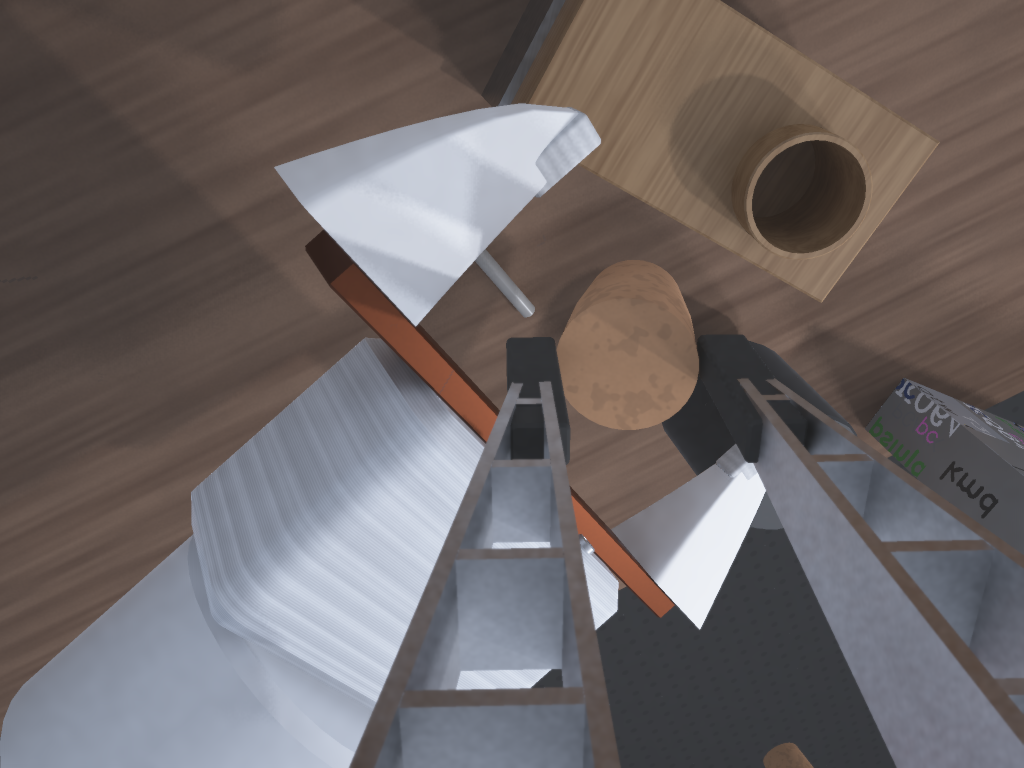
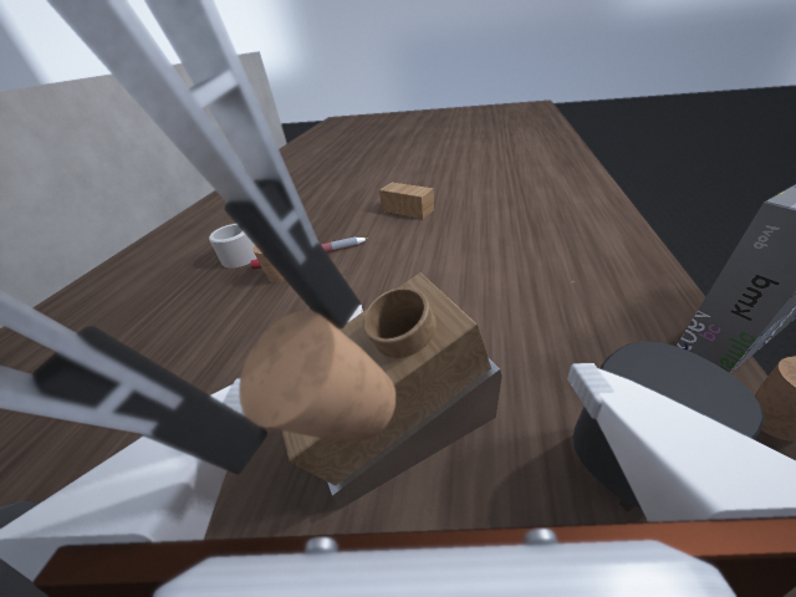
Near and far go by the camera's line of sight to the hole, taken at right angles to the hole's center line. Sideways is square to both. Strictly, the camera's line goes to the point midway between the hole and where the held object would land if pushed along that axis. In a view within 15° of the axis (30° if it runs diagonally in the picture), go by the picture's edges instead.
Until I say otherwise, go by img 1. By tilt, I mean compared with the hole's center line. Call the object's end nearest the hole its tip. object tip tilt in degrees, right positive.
10.9

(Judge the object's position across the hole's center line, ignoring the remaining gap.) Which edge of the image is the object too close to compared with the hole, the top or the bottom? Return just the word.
bottom

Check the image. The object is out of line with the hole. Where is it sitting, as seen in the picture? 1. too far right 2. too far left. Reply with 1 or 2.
2
